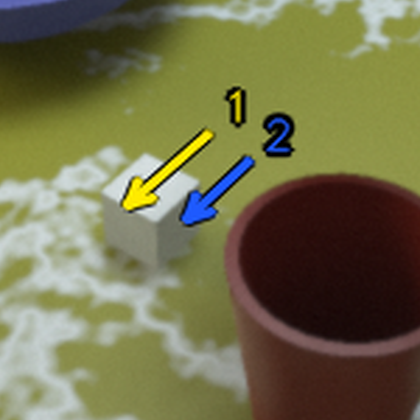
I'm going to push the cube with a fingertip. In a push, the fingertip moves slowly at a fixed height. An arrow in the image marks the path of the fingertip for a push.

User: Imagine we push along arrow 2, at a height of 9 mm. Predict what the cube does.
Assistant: It slides, and turns clockwise by about 30° (seen from above).
